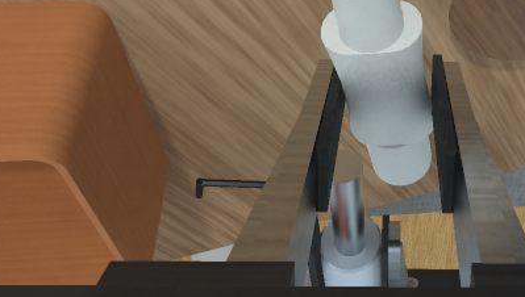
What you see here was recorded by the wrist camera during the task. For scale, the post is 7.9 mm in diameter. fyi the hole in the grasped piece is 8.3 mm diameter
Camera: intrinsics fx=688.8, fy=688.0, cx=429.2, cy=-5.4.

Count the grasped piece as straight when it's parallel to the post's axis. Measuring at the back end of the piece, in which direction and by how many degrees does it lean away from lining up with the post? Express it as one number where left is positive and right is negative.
+8°

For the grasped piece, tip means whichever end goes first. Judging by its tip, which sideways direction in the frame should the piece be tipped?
Left

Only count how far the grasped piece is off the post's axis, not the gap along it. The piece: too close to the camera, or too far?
Too close

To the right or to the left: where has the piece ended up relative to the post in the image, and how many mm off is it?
To the right, 11.9 mm

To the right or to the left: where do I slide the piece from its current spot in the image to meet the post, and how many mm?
To the left, 11.9 mm
